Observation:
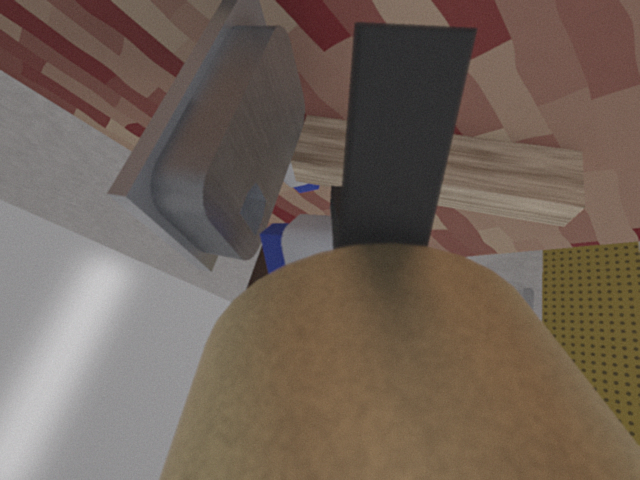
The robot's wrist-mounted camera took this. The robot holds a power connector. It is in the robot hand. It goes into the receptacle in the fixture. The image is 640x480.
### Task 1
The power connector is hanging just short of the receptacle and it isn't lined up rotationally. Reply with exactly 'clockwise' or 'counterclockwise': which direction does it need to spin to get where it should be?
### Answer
counterclockwise
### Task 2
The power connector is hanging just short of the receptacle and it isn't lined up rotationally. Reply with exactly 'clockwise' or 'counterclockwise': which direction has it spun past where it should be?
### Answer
clockwise
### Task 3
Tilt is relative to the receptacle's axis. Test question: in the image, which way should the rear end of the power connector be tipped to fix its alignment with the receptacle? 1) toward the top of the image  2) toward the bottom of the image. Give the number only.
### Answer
2
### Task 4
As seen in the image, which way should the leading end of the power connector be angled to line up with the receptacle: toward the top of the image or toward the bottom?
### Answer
top
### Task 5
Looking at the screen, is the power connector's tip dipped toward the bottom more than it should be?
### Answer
Yes
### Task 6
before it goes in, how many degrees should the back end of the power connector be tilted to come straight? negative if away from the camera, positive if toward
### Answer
-10°
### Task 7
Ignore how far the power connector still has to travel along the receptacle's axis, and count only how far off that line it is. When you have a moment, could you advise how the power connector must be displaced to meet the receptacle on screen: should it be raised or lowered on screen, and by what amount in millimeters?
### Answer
Raised, 11 mm
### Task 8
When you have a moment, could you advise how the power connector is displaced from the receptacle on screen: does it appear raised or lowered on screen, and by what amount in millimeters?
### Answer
Lowered, 11 mm
